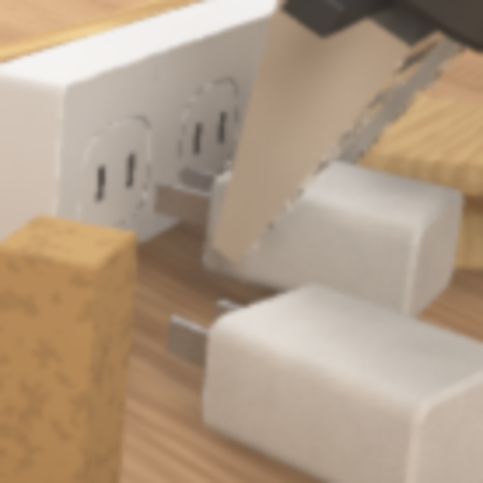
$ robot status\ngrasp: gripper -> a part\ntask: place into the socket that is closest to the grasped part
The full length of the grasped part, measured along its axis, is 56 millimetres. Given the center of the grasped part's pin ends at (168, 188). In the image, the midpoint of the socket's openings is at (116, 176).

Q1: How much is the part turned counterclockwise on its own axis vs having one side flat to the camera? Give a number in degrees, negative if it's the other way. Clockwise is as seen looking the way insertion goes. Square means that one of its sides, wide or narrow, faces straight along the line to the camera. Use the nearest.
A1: 19.8
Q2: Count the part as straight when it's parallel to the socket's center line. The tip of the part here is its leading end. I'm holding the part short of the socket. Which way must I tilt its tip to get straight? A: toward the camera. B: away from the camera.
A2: B
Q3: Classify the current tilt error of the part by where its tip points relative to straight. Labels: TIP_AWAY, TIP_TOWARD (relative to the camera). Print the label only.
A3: TIP_TOWARD
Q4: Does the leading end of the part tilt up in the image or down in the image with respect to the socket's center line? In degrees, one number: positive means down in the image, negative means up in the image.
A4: -1.3
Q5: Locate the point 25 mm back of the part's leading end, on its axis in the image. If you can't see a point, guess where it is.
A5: (283, 218)
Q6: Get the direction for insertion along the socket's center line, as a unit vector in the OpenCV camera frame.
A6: [-0.85, -0.16, 0.51]
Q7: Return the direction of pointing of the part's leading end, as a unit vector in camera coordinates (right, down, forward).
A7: [-0.87, -0.19, 0.46]
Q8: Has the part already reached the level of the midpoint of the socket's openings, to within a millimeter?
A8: no
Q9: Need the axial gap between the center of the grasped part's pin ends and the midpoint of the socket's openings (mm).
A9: 12.8 mm
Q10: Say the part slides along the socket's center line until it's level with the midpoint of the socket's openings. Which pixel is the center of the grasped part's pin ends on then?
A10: (113, 176)
